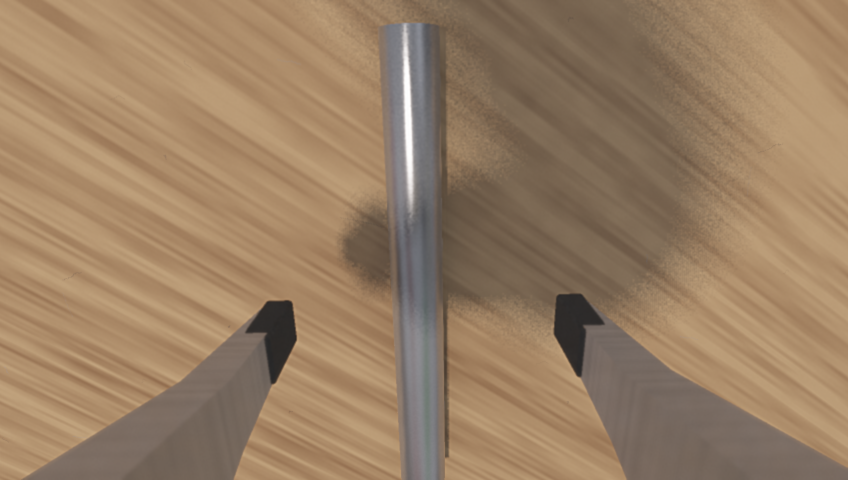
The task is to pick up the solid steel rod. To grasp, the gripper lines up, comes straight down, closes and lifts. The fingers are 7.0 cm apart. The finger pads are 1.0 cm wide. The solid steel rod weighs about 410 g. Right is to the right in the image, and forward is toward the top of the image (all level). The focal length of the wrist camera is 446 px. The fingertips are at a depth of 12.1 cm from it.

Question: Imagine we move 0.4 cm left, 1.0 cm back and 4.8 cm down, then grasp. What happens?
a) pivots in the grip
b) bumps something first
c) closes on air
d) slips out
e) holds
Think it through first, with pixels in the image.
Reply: Open fingertips: [320, 282] and [505, 278]
Their height above the table: 0.8 cm
Way in: clear.
The fingers overlap it by 1.1 cm from their tips.
Width at the pads: 1.9 cm
Once gripped, the pads press on it head-on.
Weight: about 410 g
Center of mass: [417, 288], 0.3 cm horizontally from the middle of where it's gripped
The pads can hold that.
Answer: e

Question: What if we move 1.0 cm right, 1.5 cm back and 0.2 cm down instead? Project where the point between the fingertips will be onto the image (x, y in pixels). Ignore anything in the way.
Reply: [458, 359]

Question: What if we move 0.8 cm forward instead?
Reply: [424, 291]
